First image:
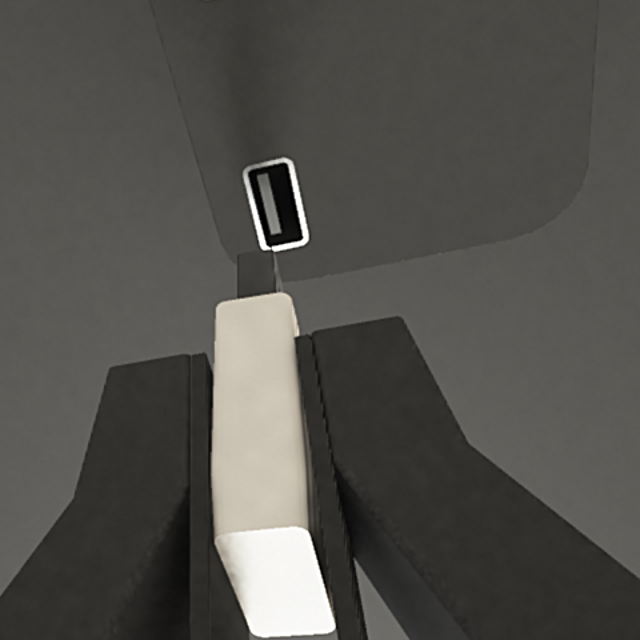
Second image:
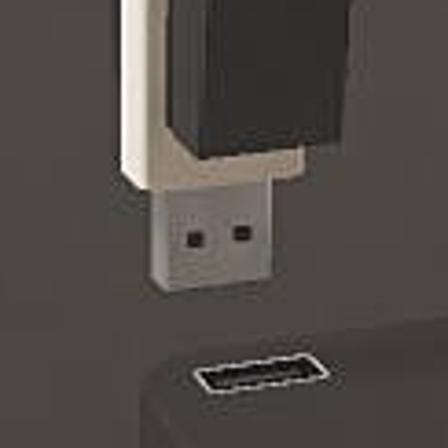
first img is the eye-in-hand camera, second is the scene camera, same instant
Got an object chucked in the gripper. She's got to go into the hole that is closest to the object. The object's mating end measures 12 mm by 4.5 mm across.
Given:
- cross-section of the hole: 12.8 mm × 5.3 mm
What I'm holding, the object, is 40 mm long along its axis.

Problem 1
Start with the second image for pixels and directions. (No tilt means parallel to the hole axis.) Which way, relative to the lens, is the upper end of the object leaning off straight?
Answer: Away from the lens
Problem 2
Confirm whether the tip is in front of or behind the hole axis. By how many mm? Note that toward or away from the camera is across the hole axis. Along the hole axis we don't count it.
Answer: behind, 1.5 mm
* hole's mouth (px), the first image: (276, 206)
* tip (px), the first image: (264, 287)
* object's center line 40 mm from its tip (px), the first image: (277, 584)
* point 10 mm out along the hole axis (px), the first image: (283, 251)
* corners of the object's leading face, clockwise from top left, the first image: (236, 253), (273, 246), (290, 318), (256, 324)
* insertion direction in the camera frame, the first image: [0.04, -0.63, 0.78]
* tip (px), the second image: (211, 280)
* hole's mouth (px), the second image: (261, 374)
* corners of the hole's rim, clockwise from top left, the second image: (197, 372), (307, 357), (325, 376), (213, 392)
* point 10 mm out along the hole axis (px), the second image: (263, 288)
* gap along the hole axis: 10.3 mm
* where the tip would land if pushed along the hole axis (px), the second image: (210, 368)
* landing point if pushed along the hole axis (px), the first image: (259, 239)
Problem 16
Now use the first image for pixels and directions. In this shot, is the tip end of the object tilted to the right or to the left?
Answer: It's tilted to the right.
